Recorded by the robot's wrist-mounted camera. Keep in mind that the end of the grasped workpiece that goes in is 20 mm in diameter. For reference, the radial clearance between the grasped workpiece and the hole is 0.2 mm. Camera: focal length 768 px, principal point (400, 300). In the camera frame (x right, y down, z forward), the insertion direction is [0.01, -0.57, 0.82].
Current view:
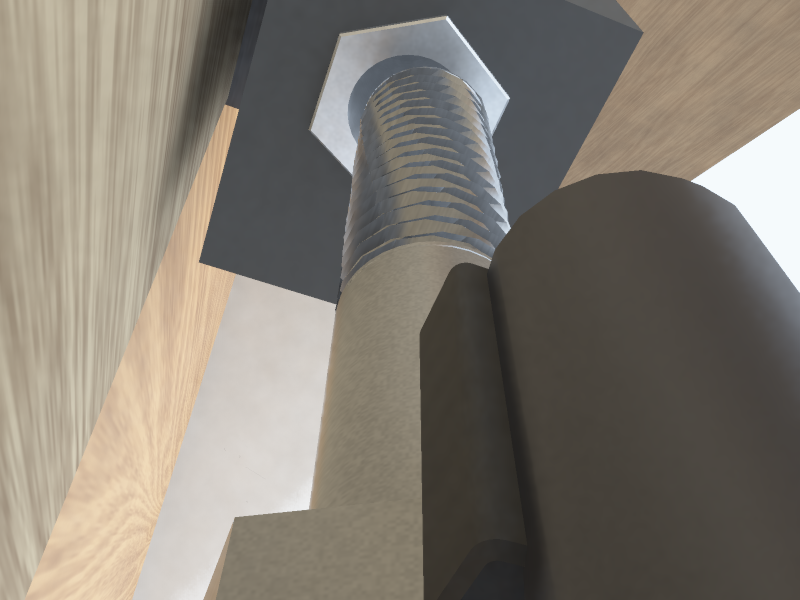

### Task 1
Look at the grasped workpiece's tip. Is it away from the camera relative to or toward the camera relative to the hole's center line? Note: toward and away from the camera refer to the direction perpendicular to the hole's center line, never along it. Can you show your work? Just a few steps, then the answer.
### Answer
Tip at (423, 126), hole at (407, 115)
Gap along the axis ≈ 11.4 mm
Pushed straight in, it lands at (422, 100)
Its miss has a component of 14.5 px toward the camera
Scale that way ≈ 5.72 px/mm
Offset = 14.5 / 5.72 = 2.5 mm
Answer: toward
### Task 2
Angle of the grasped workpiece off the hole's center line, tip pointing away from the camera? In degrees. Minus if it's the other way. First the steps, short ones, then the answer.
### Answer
If it were straight, the grasped workpiece would be seen about 22° from end-on
It's seen about 22° from end-on
Its rear end leans 22 - 22 = 0°
Answer: 0
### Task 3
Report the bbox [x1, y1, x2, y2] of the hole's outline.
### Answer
[347, 54, 468, 170]
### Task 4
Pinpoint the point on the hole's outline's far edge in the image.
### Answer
(409, 170)
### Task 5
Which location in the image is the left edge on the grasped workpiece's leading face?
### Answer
(365, 128)
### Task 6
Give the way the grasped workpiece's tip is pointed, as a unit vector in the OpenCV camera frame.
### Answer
[0.01, -0.57, 0.82]
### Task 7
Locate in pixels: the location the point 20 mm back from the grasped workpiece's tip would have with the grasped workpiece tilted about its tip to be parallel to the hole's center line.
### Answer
(426, 184)
